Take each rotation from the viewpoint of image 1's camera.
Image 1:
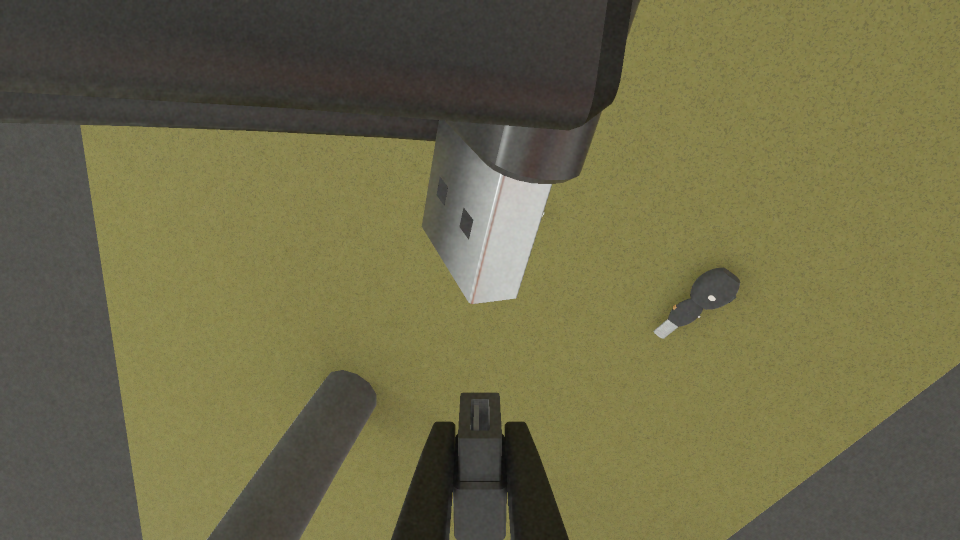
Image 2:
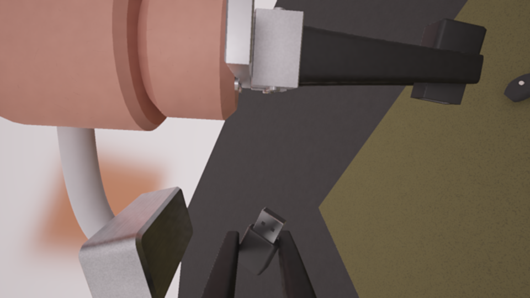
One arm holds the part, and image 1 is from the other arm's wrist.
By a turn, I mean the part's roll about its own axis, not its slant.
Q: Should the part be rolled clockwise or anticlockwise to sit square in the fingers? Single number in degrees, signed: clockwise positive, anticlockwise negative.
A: +28.1
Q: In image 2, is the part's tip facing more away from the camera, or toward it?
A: Toward
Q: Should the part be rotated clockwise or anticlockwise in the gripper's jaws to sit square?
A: Clockwise
